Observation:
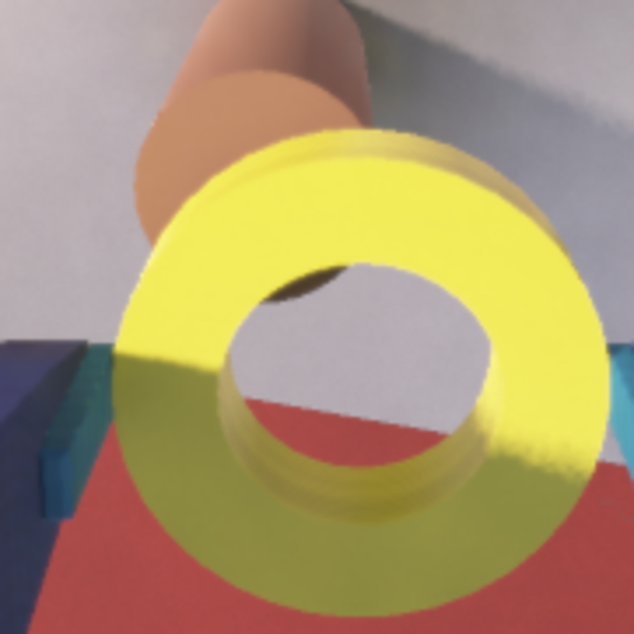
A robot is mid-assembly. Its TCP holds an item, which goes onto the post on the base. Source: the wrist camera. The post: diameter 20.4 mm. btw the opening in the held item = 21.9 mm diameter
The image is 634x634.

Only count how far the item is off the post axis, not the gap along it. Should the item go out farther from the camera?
No
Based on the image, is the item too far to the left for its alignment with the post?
No
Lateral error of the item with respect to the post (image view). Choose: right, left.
Right
